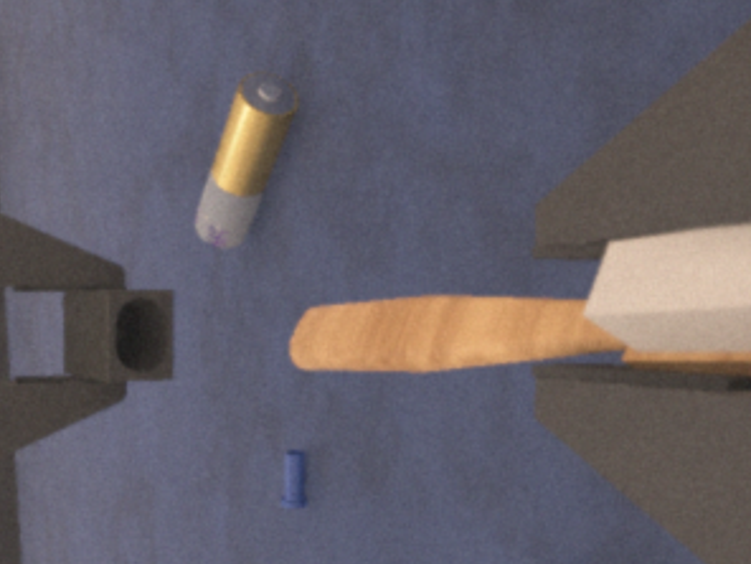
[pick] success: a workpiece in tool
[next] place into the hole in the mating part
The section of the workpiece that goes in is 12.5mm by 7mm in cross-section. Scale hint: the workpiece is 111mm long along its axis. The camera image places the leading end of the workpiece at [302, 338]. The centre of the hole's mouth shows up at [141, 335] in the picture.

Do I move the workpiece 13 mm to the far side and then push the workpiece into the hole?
No. That move goes the wrong way. Swing the workpiece's back end 2 deg toward the bottom of the picture, pivoting on its leading end. Roll it 27 deg counterclockwise, as seen from its back end. Shift the workpiece 13 mm to the near side. Then guide it straight in.
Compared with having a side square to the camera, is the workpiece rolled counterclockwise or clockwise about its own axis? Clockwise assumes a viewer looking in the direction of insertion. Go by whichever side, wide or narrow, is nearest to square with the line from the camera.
Clockwise
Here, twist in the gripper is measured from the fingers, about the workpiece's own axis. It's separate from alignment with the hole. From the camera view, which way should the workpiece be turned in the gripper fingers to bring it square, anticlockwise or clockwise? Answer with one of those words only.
anticlockwise
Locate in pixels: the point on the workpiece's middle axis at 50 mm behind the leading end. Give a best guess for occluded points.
[457, 332]
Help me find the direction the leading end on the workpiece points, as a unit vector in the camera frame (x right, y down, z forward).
[-0.43, 0.02, 0.90]
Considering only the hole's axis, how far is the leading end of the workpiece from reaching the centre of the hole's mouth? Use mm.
59 mm
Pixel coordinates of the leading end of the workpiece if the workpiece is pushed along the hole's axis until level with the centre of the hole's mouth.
[192, 333]
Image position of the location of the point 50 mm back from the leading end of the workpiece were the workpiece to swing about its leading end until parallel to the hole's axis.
[458, 345]
